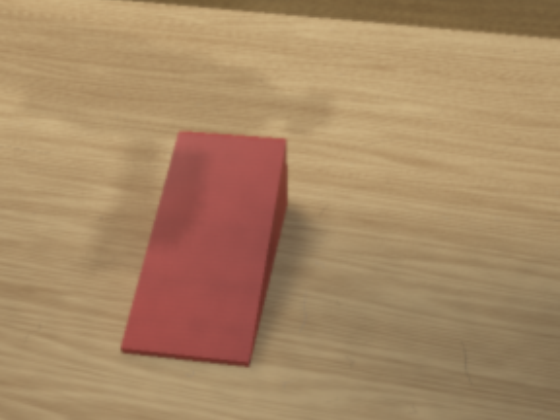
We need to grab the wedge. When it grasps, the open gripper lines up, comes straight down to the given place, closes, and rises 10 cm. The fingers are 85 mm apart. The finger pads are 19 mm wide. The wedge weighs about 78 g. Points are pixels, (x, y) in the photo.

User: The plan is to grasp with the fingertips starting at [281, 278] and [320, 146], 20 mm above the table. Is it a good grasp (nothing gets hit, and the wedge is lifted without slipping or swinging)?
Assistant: No
